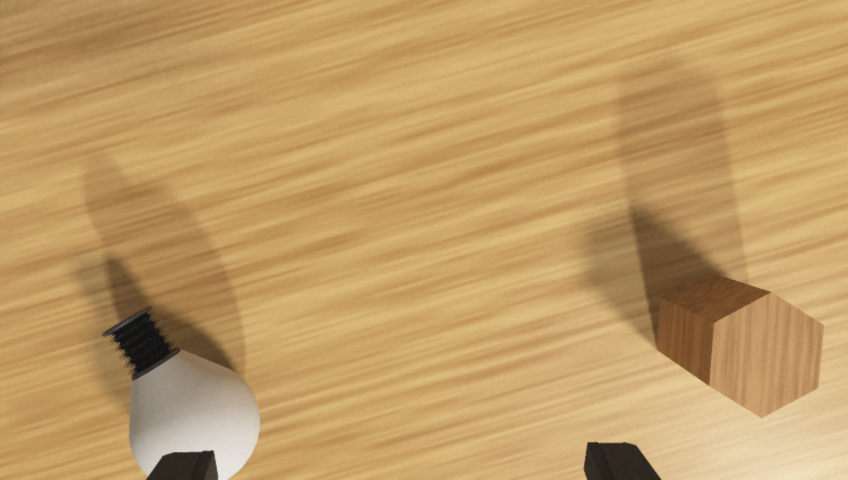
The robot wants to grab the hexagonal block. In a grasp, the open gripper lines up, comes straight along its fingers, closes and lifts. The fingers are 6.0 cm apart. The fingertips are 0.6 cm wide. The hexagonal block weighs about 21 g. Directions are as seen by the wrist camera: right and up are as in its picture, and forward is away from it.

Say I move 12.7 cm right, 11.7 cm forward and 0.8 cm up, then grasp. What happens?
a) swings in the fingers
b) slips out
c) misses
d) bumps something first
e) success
d
